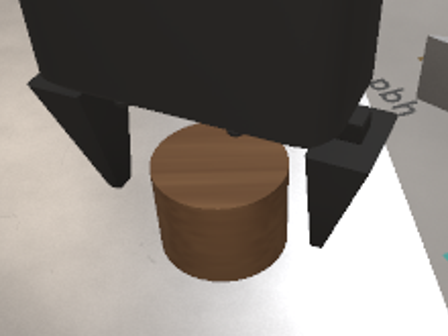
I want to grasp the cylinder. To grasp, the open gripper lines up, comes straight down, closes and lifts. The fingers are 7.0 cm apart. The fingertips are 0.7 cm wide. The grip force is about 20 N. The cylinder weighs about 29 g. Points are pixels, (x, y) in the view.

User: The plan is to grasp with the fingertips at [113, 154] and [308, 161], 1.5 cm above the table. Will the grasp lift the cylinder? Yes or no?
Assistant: No
